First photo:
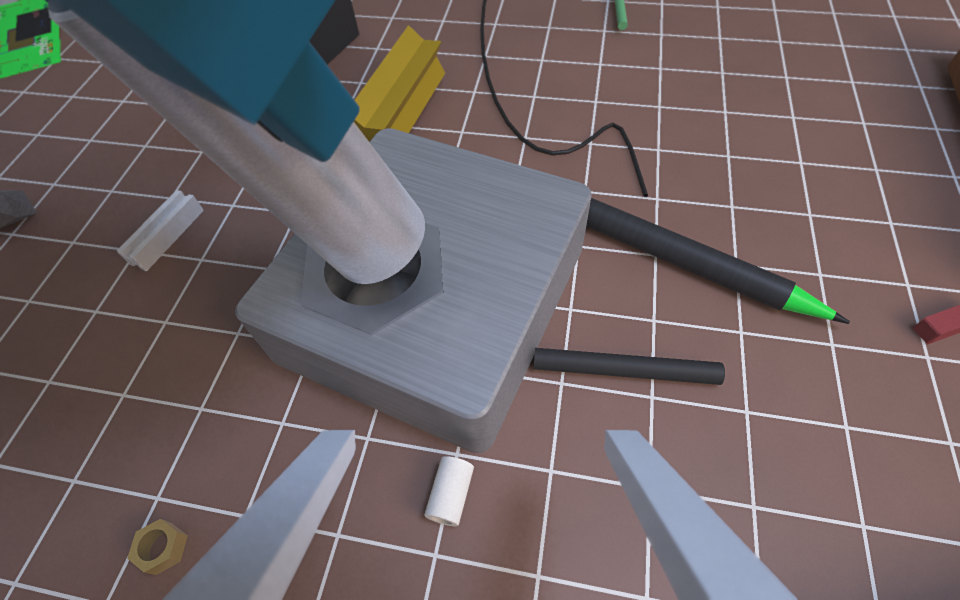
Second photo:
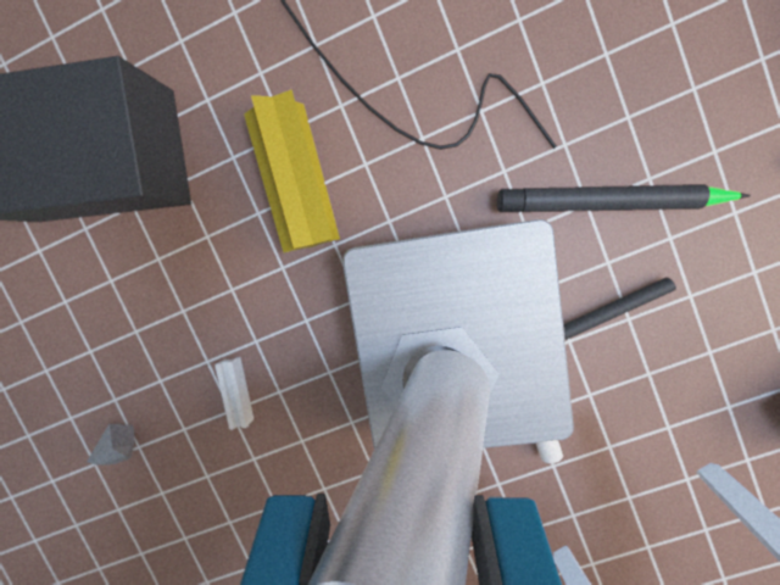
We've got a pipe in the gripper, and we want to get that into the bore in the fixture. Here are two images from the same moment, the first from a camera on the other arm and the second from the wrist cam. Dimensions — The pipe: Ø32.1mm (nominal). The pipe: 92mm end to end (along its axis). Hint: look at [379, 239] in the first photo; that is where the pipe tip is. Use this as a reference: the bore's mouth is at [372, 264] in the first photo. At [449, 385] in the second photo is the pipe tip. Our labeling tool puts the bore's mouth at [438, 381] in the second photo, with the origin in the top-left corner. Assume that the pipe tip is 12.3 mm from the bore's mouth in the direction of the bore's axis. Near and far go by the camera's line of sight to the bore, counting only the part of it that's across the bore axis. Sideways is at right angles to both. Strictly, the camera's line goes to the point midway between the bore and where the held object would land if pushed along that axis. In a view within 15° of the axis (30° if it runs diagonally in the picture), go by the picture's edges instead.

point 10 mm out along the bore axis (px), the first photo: [365, 245]
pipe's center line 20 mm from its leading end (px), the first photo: [343, 200]
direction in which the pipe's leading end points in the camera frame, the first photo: [0.37, 0.46, 0.81]
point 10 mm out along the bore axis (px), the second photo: [440, 389]
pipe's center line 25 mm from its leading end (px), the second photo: [437, 424]
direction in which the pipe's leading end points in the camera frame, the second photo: [0.31, -0.33, 0.89]
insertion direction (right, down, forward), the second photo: [0.07, -0.12, 0.99]
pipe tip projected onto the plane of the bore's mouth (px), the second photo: [447, 374]
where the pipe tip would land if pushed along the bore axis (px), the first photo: [386, 263]

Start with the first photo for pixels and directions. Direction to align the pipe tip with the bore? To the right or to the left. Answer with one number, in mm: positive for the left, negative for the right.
4.6

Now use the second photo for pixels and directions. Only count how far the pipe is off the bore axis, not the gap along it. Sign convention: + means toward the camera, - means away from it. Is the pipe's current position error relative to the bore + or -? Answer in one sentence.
The error is +.

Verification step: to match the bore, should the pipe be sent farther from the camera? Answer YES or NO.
YES
